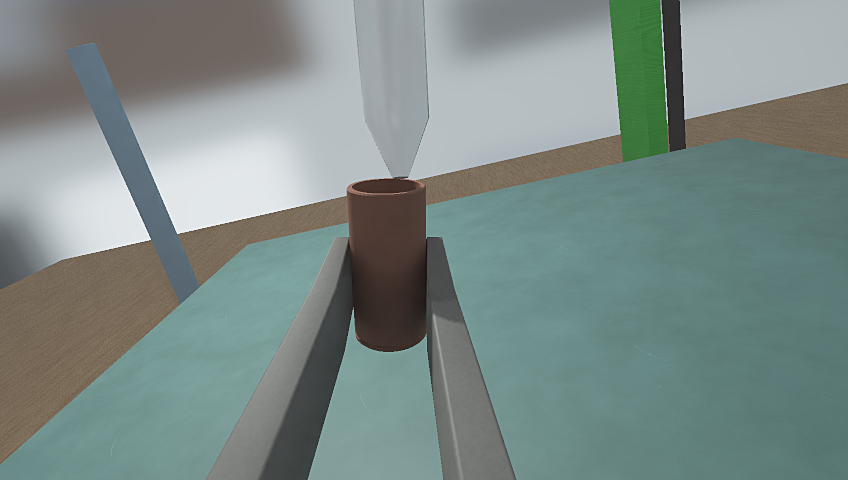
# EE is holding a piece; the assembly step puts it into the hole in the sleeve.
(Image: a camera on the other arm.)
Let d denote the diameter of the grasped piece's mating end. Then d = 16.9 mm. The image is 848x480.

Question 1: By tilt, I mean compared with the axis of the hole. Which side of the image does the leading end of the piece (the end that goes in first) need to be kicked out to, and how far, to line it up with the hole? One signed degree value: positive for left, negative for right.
3°

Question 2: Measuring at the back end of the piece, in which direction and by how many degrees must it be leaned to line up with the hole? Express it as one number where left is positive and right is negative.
-3°

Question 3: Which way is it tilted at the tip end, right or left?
right

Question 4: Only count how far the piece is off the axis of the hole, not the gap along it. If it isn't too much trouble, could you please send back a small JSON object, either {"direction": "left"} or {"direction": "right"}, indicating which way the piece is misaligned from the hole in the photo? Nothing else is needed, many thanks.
{"direction": "right"}

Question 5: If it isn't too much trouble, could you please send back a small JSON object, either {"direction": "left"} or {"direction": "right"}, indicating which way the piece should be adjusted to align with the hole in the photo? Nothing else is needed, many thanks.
{"direction": "left"}

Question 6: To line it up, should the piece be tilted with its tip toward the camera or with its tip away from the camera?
Tilt it 2° with its tip away from the camera.

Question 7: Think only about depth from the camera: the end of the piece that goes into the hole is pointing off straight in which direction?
Toward the camera
